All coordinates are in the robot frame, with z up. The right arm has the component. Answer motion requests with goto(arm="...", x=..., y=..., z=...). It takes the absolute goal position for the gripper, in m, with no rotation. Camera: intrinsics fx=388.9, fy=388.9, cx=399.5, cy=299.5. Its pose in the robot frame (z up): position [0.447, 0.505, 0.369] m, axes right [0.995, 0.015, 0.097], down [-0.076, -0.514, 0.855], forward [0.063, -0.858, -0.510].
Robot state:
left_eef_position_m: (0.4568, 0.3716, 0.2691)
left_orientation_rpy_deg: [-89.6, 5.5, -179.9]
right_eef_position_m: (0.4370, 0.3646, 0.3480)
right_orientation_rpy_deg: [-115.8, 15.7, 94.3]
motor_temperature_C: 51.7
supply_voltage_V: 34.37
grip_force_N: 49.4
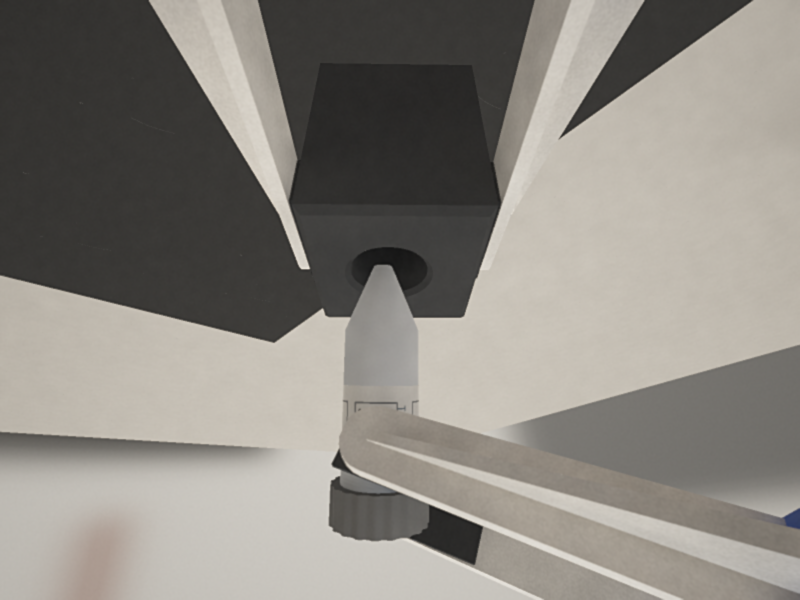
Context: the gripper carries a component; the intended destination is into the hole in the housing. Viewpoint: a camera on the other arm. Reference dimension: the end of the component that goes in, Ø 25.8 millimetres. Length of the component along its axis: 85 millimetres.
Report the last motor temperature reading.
51.7 C

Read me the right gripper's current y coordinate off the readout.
0.3646

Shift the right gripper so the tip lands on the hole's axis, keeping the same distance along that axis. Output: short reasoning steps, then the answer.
Now at (0.4370, 0.3646, 0.3480)
Move by (0.0020, -0.0080, 0.0004)
x: 0.4370 + 0.0020 = 0.4390
y: 0.3646 - 0.0080 = 0.3566
z: 0.3480 + 0.0004 = 0.3484
Answer: goto(arm="right", x=0.4390, y=0.3566, z=0.3484)
